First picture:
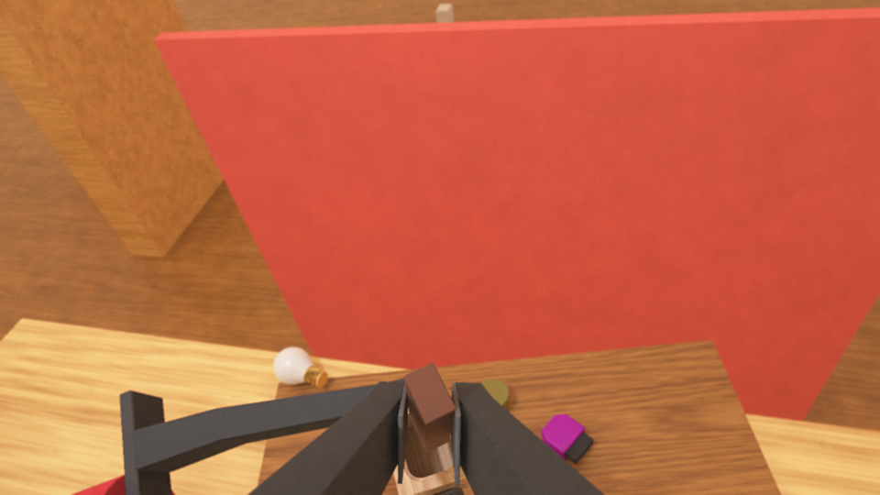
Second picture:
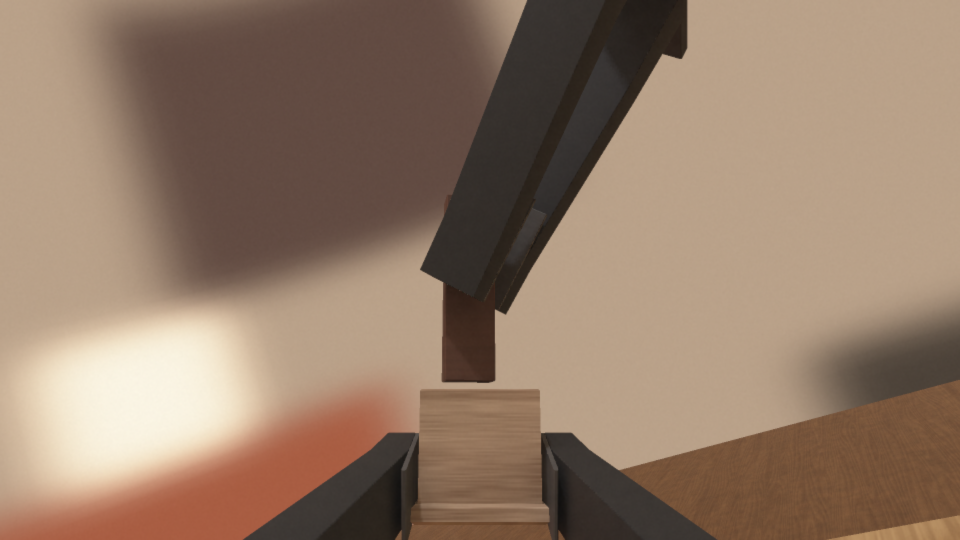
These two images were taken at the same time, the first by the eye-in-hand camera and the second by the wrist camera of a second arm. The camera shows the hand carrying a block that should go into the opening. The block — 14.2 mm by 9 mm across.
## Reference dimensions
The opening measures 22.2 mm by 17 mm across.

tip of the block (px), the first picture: [429, 428]
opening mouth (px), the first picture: [425, 440]
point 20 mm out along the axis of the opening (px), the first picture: [425, 431]
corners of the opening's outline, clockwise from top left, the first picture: [393, 417], [439, 402], [458, 465], [411, 481]
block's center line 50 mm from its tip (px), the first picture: [429, 395]
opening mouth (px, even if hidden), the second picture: [479, 390]
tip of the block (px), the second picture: [468, 381]
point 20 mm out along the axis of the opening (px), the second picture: [479, 319]
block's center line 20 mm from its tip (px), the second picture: [468, 311]
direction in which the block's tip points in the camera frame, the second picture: [0.00, 0.97, -0.23]
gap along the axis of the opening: 2.5 mm
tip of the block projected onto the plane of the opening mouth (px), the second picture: [468, 391]
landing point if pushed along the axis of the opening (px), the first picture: [429, 429]
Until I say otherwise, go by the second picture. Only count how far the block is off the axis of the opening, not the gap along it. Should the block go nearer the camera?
Yes
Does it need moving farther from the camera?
No.
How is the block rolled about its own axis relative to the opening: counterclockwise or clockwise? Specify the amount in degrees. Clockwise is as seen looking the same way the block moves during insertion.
counterclockwise, 9 degrees
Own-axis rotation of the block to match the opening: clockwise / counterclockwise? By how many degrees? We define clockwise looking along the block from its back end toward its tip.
clockwise, 9 degrees
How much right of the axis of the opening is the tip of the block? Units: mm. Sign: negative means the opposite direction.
-3.3
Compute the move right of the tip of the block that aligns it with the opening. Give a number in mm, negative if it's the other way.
3.3
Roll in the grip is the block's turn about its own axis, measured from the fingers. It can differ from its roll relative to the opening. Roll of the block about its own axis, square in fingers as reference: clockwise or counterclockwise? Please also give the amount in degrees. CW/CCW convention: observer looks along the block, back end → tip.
counterclockwise, 27 degrees
